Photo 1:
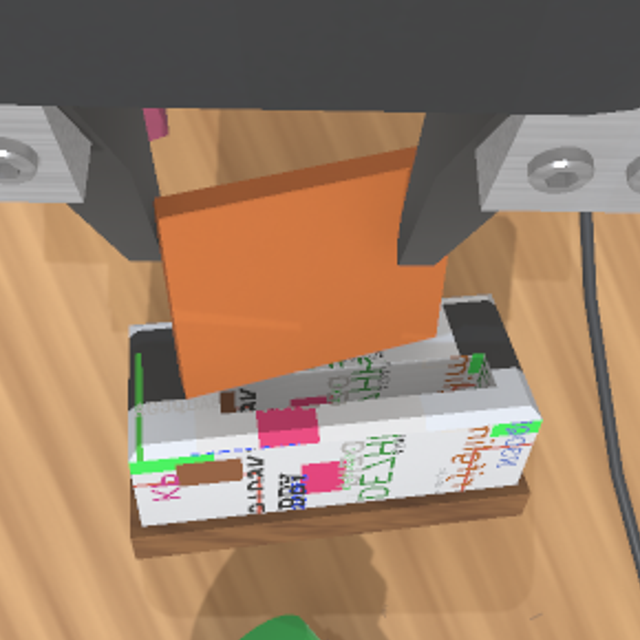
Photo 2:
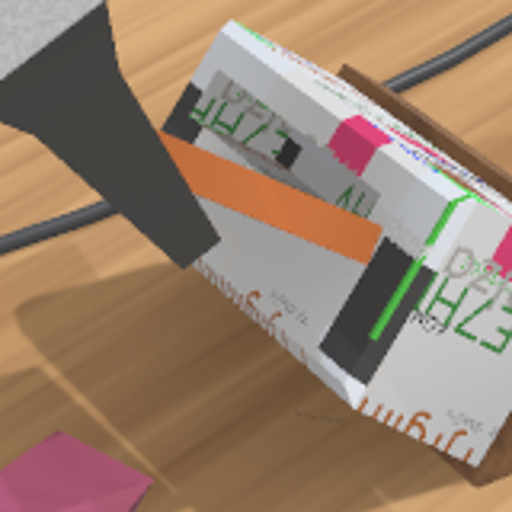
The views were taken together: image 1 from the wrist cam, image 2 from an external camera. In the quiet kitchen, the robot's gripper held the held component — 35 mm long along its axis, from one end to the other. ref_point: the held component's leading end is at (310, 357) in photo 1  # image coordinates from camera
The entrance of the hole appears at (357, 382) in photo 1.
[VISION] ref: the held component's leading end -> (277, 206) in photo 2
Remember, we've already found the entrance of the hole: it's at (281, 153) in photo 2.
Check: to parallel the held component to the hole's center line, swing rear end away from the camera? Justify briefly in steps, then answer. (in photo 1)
If it were straight, the held component would be seen about 39° from end-on
It's seen about 42° from end-on
Its rear end leans 42 - 39 = 3° away from the camera, so its leading end points towards the camera
Final answer: no
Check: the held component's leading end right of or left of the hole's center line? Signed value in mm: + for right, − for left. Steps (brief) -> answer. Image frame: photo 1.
Leading end at (310, 357), hole at (357, 382)
Gap along the axis ≈ 1.1 mm
Pushed straight in, it lands at (310, 361)
Its miss has a component of 48.8 px left
Scale that way ≈ 6.31 px/mm
Offset = 48.8 / 6.31 = 7.7 mm
Final answer: -7.7
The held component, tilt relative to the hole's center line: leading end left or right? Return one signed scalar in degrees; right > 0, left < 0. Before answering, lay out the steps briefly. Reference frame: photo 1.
Leading end at (310, 357)
30 mm back along its center line: (310, 209)
If it were straight, that would be at (318, 217)
The difference has a component of 9.1 px left
At about 7.4 px/mm, that's 9.1 / 7.4 = 1.2 mm
Its rear end leans asin(1.2 / 30) = 2° that way, so its leading end points right
Final answer: 2
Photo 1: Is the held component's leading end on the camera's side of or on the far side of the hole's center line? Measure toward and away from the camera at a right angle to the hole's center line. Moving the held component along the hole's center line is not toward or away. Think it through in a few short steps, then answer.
Photo 1: leading end at (310, 357), hole at (357, 382)
Photo 2: leading end at (277, 206), hole at (281, 153)
Let g be the gap along the axis, d the offset away from photo 1's camera, and s the offset to the right in photo 1
s ≈ -7.7 mm
In photo 1 it looks 3.0 mm out along the axis: 0.61 g + 0.79 d + 0.04 s = 3.0
In photo 2 it looks 5.7 mm across the axis (down is positive): 0.94 d - 0.34 s = 5.7
Solving: g = 1.2 mm, d = 3.3 mm
Final answer: far side
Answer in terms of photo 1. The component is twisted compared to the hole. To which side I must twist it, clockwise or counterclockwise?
Clockwise
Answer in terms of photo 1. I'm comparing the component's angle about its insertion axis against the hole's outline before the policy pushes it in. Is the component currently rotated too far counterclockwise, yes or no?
Yes.
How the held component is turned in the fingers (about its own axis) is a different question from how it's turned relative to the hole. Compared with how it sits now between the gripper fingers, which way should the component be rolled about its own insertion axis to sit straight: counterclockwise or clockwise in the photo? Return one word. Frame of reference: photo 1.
clockwise
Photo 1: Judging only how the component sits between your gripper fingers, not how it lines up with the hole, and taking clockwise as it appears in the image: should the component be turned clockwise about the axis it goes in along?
Yes
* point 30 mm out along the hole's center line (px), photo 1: (374, 245)
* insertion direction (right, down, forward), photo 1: [-0.02, 0.71, 0.71]
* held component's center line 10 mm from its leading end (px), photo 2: (212, 178)
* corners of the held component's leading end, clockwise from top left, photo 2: (193, 151), (384, 227), (368, 265), (178, 187)
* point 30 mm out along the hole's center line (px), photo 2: (87, 51)
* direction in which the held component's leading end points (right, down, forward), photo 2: [0.72, 0.37, 0.58]
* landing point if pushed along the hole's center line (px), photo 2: (284, 210)
